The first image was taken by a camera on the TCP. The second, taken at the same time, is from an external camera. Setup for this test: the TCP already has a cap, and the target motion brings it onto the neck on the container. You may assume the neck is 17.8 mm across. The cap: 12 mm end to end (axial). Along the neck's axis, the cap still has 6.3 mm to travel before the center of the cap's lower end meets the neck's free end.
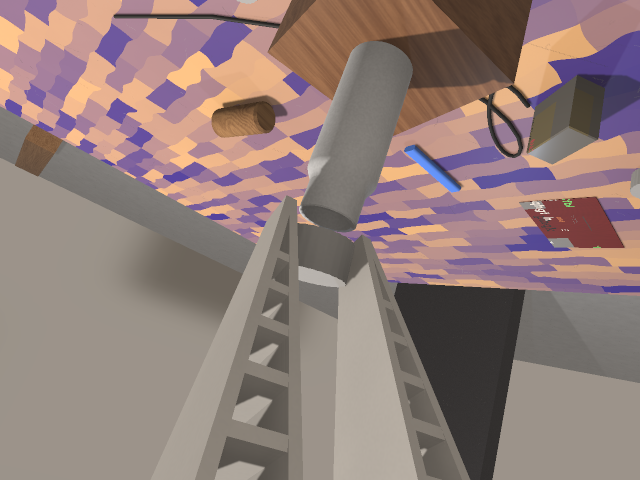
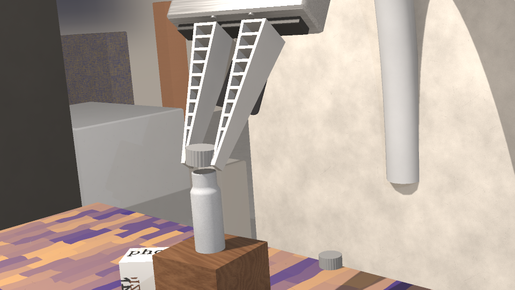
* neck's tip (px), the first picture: (326, 219)
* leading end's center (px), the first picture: (316, 237)
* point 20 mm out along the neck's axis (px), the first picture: (304, 282)
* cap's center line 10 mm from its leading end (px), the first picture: (308, 270)
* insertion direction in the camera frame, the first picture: [0.32, -0.89, 0.31]
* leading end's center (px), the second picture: (201, 162)
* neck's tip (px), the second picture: (203, 171)
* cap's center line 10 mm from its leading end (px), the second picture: (201, 149)
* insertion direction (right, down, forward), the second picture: [0.07, 0.98, 0.19]
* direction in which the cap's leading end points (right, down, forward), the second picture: [-0.01, 0.97, 0.24]
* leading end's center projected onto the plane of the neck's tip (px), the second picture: (202, 171)
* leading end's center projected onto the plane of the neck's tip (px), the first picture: (323, 218)
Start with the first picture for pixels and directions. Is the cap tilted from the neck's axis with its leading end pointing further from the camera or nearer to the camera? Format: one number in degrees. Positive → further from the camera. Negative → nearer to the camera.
-2
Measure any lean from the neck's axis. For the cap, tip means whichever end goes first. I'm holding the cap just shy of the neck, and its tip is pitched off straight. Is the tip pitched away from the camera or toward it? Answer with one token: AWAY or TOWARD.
TOWARD
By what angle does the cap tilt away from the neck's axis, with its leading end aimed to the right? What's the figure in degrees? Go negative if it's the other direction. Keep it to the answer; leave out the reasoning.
-5
